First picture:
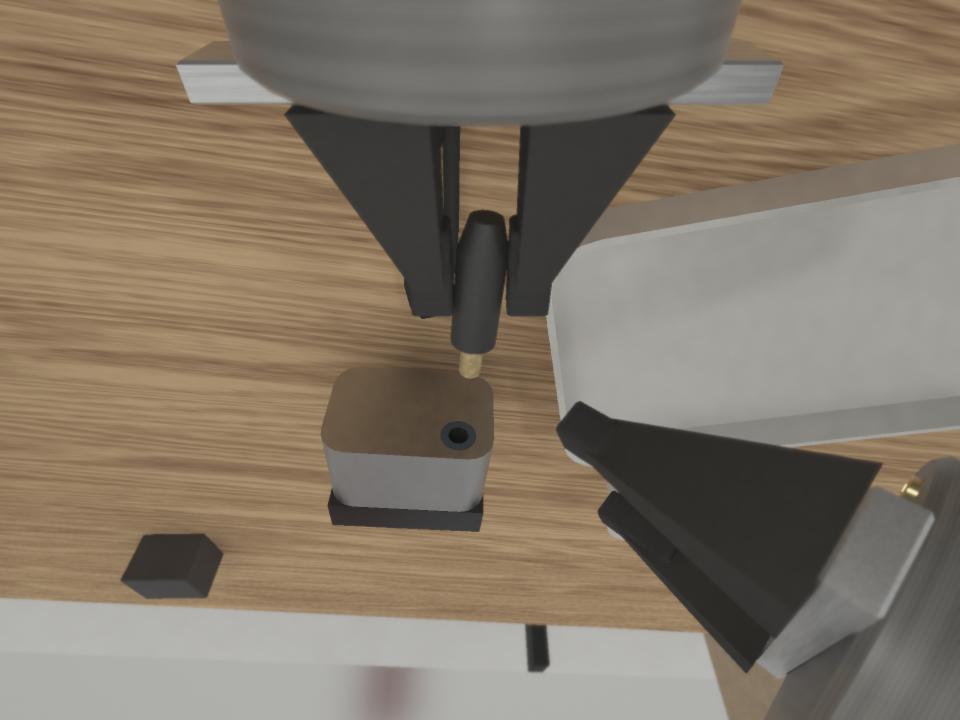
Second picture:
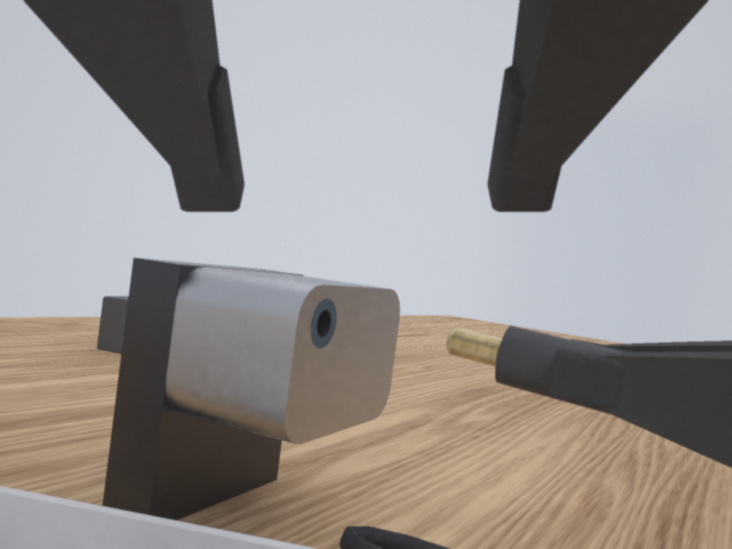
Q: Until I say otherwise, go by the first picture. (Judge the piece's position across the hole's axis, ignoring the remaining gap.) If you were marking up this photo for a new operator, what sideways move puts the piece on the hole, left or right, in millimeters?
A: Left, 1.0 mm

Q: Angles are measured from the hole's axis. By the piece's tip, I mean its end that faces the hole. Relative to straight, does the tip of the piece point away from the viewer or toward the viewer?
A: toward

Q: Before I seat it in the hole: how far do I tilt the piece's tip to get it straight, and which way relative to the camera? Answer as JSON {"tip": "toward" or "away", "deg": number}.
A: {"tip": "away", "deg": 4.4}

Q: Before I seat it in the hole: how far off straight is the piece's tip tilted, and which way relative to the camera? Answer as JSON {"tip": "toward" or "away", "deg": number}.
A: {"tip": "toward", "deg": 4.4}

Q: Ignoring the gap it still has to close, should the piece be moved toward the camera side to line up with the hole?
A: No

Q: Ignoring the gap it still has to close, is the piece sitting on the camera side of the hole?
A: Yes
